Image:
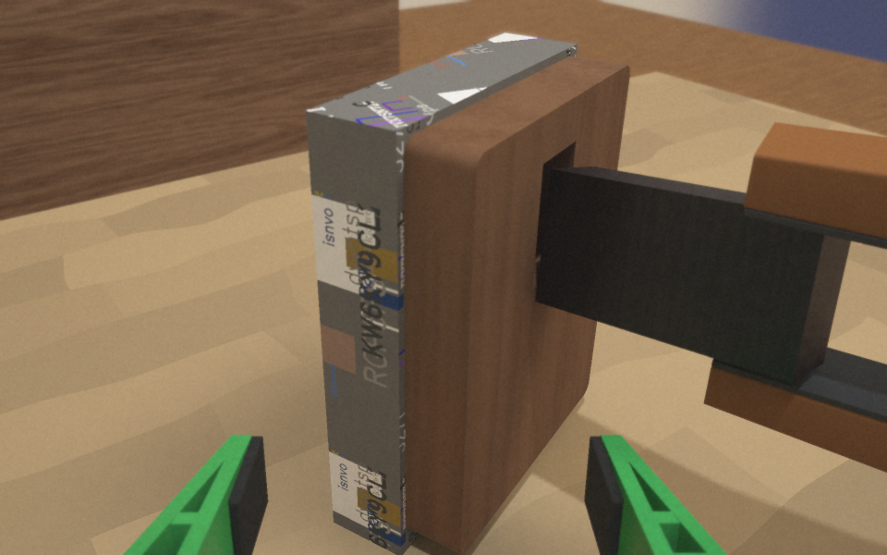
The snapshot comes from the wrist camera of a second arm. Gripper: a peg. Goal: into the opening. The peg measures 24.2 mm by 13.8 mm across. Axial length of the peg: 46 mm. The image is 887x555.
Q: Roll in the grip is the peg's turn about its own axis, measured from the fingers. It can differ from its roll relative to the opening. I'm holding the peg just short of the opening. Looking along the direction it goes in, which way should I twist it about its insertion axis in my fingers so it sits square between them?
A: Counterclockwise

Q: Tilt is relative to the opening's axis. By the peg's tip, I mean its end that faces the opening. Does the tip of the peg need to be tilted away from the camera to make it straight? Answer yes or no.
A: no

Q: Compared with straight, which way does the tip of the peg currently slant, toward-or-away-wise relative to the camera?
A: Away from the camera

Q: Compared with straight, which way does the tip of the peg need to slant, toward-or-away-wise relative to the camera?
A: Toward the camera

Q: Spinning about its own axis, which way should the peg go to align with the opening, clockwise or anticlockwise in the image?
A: It should go anticlockwise.

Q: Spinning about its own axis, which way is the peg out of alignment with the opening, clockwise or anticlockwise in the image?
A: It's out clockwise.

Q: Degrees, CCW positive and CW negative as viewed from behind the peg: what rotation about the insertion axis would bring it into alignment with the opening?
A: 14°

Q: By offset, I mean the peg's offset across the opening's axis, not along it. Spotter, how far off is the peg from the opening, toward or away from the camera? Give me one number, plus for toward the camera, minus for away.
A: -1.2 mm

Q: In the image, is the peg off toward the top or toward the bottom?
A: Bottom

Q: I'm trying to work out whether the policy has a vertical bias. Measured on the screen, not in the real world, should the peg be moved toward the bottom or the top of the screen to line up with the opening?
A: Top
